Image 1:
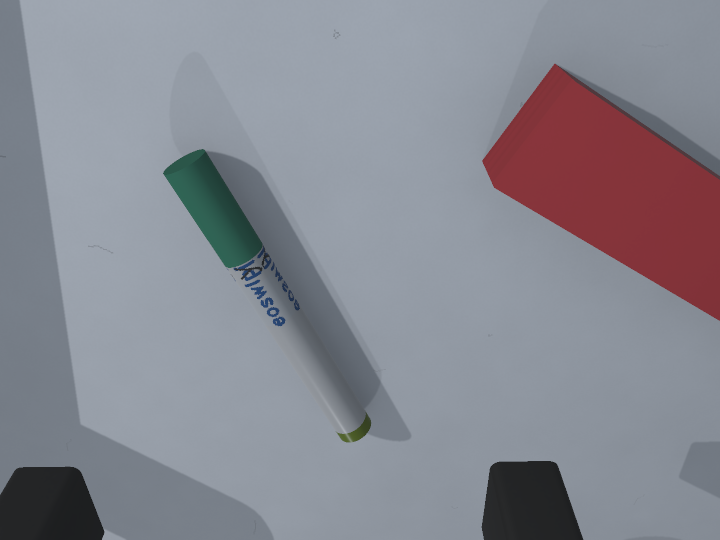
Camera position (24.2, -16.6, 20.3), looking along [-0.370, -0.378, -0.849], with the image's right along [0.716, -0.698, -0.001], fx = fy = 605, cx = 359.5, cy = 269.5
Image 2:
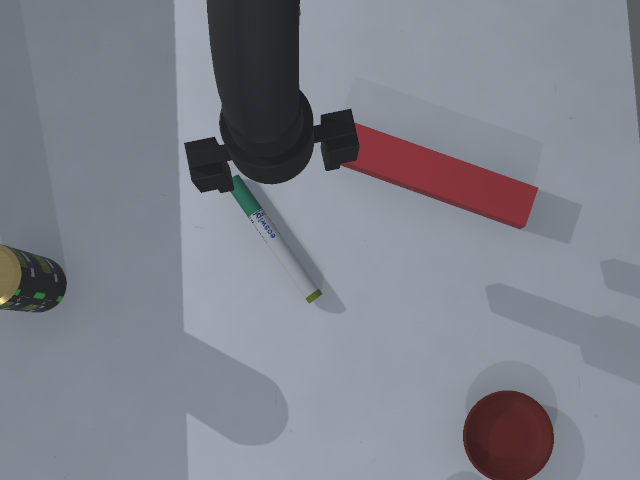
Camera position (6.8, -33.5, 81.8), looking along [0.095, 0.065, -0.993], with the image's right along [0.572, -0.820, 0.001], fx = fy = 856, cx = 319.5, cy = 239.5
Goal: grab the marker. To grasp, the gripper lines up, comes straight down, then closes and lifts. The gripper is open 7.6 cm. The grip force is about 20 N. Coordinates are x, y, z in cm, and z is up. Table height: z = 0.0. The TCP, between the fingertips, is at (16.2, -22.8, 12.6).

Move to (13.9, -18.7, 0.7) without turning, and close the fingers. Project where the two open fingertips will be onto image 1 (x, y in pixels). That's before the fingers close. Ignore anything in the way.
(84, 188) and (300, 185)

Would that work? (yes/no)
yes
